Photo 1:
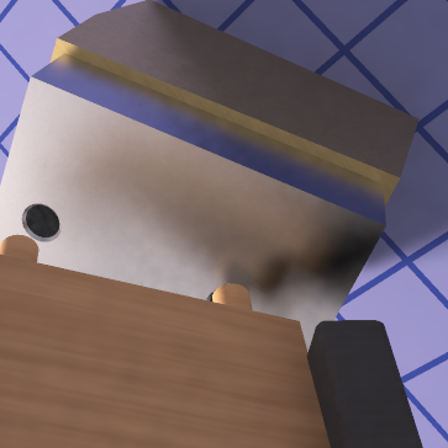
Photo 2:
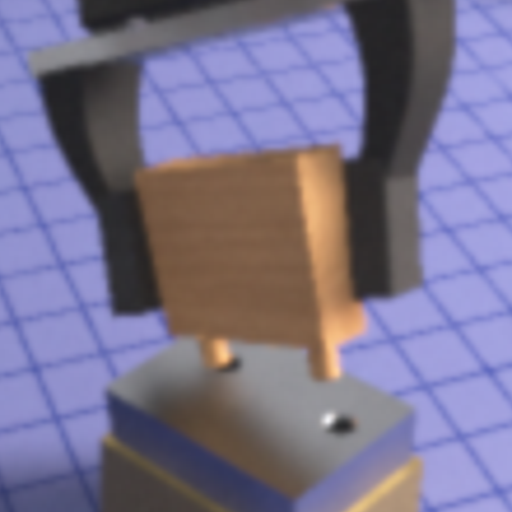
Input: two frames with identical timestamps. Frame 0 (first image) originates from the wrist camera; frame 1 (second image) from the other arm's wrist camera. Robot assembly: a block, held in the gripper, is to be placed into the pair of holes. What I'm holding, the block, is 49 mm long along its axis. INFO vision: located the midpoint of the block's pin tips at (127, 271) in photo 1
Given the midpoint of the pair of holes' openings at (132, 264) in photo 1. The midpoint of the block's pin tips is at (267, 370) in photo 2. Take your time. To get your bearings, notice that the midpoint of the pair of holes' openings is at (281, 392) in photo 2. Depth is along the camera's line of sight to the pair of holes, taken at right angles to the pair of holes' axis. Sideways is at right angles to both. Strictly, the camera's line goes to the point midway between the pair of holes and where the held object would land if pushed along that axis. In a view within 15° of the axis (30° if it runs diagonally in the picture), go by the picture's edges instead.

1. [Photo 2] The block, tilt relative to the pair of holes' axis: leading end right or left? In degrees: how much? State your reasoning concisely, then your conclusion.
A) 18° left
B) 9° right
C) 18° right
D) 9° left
Leading end at (267, 370)
30 mm back along its center line: (245, 245)
If it were straight, that would be at (266, 259)
The difference has a component of 21.2 px left
At about 4.45 px/mm, that's 21.2 / 4.45 = 4.8 mm
Its rear end leans asin(4.8 / 30) = 9° that way, so its leading end points right
=> B
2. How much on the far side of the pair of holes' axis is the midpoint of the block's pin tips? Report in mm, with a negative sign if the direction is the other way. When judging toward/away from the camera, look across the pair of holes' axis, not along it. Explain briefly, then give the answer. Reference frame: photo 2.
Photo 2: leading end at (267, 370), pair of holes at (281, 392)
Photo 1: leading end at (127, 271), pair of holes at (132, 264)
Let g be the gap along the axis, d the offset away from photo 2's camera, and s the offset to the right in photo 2
s ≈ -3.4 mm
In photo 2 it looks 5.3 mm out along the axis: 0.79 g + 0.61 d = 5.3
In photo 1 it looks -0.2 mm across the axis (right is positive): 0.75 d - 0.66 s = -0.2
Solving: g = 9.2 mm, d = -3.3 mm
=> -3.3
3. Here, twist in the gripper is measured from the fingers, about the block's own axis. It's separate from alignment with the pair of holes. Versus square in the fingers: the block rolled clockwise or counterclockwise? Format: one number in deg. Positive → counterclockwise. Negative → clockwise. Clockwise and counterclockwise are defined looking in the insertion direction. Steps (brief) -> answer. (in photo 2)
Across its leading end, its midline runs from (258, 375) to (276, 366)
Square in the fingers, that would run from (261, 375) to (273, 366)
So it's rolled about 18° clockwise
=> -18
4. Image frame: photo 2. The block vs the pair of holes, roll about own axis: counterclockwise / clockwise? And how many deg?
1° clockwise
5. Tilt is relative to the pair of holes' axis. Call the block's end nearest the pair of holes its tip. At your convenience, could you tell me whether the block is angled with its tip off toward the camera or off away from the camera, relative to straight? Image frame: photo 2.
Toward
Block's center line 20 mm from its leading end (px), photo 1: (128, 368)
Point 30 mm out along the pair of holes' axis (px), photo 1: (77, 367)
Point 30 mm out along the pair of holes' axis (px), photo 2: (281, 286)
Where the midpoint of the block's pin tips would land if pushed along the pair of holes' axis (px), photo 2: (268, 400)
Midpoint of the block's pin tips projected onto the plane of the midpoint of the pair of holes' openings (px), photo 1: (141, 245)
